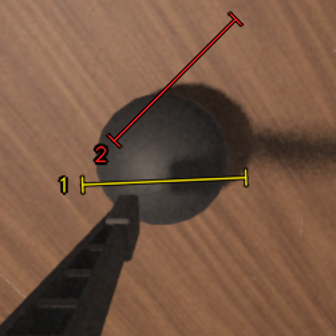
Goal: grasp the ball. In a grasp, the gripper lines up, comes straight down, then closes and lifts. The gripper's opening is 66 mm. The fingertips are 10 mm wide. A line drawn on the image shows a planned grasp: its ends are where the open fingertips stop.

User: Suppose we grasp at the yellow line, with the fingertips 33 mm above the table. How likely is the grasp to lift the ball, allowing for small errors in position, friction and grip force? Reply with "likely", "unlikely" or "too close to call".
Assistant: likely
